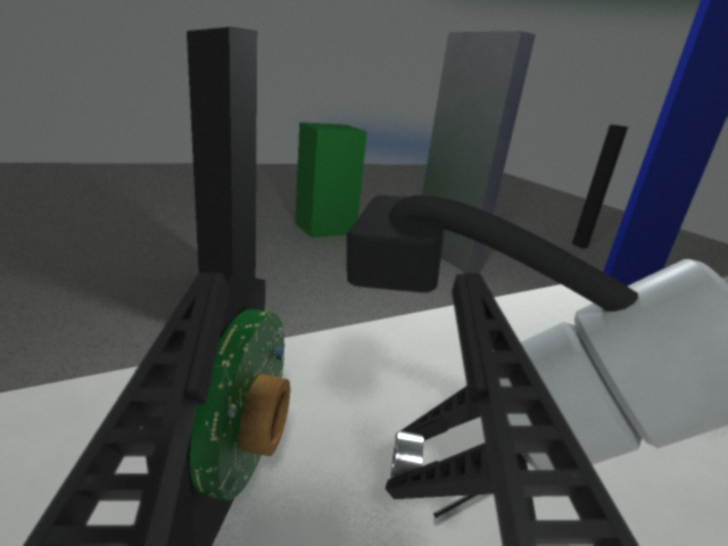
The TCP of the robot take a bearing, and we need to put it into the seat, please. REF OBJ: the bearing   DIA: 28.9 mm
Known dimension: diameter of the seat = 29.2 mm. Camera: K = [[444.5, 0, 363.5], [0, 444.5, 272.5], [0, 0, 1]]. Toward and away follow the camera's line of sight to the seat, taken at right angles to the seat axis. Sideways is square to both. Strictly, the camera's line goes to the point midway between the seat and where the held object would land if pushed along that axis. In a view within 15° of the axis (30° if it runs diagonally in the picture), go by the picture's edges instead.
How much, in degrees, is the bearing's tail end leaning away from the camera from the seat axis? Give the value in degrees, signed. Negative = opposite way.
1.9
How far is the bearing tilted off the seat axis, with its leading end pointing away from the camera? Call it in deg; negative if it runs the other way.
-1.9
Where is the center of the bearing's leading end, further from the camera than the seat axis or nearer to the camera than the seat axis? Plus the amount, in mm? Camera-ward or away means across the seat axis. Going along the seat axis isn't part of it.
Hard to tell from this view: somewhere between 7.0 mm further and 20.0 mm further. I'd look again from closer, or from another side.
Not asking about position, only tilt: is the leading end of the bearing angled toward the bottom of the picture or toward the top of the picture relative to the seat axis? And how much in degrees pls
0.0°
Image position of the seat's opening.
(279, 416)
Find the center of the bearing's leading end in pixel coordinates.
(394, 457)
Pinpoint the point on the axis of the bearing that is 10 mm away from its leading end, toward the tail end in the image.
(411, 460)
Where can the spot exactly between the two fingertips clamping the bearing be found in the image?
(394, 464)
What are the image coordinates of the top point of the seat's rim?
(285, 391)
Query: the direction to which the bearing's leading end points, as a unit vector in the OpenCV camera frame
[-0.98, -0.17, 0.06]
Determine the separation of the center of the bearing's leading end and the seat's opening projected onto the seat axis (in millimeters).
68.5
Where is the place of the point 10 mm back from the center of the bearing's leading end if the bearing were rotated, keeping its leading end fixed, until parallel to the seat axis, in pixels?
(411, 460)
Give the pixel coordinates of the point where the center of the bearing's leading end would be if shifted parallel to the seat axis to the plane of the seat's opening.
(278, 434)
